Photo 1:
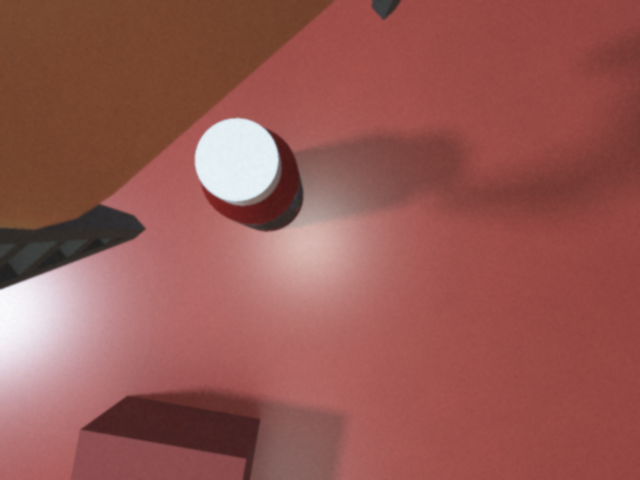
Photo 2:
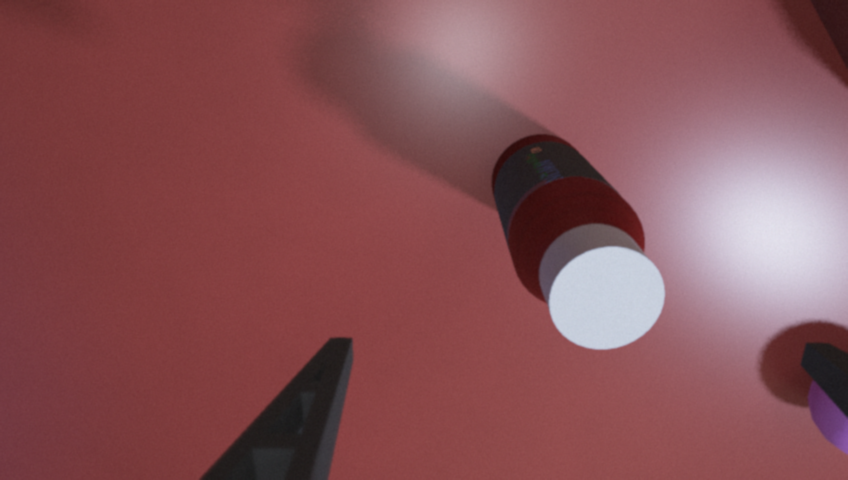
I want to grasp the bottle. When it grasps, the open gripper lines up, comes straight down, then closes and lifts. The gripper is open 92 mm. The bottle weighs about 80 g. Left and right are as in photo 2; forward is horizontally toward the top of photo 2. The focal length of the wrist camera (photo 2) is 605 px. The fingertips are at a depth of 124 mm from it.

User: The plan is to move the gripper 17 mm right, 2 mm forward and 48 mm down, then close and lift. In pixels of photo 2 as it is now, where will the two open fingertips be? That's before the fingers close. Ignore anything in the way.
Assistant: (434, 252) and (768, 254)

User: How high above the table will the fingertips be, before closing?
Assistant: 87 mm

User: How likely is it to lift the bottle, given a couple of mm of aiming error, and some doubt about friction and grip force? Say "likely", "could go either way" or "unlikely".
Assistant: likely

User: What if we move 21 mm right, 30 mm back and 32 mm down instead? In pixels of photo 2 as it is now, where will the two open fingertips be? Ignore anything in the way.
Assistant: (451, 382) and (792, 386)

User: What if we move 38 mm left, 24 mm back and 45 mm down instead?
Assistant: (246, 336) and (562, 339)
